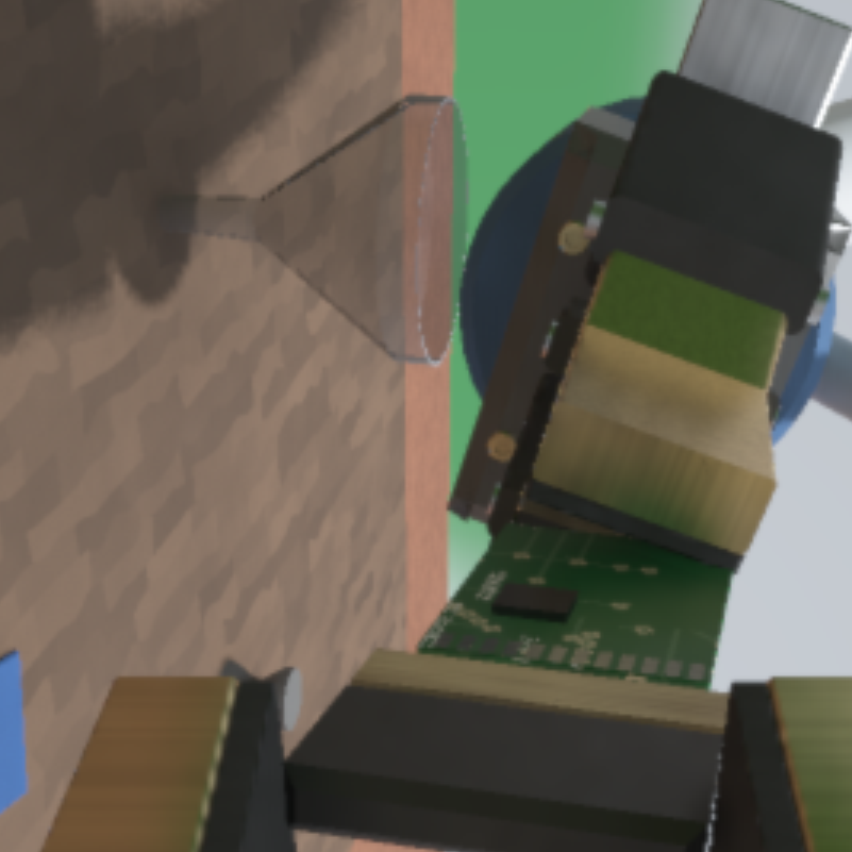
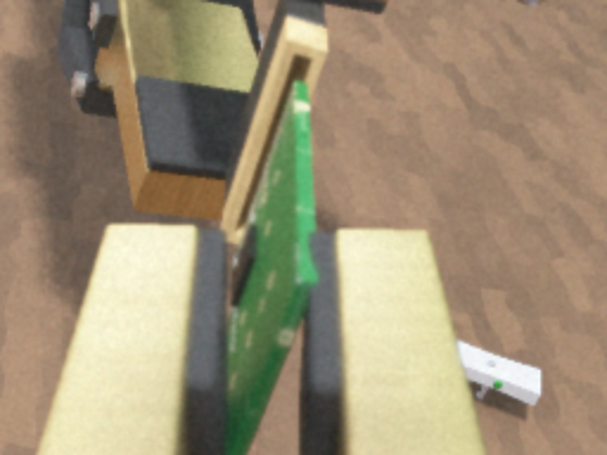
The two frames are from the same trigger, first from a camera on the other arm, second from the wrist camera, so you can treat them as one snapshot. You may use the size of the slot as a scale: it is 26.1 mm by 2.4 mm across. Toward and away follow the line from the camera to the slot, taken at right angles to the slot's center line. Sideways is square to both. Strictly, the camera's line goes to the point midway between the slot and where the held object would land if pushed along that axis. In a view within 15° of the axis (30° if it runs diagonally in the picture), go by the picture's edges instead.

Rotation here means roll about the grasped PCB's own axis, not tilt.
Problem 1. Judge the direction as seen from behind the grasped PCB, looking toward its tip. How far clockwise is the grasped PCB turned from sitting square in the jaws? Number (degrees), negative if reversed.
15.8
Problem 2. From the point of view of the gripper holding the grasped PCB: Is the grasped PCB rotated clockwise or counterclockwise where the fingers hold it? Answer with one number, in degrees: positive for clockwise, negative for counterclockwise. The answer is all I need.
15.8
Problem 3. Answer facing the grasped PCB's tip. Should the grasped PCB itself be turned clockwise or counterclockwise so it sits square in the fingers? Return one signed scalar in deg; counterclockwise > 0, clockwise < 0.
-15.8
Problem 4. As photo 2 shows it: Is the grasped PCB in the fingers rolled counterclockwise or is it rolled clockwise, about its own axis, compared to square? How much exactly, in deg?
clockwise, 15.8°
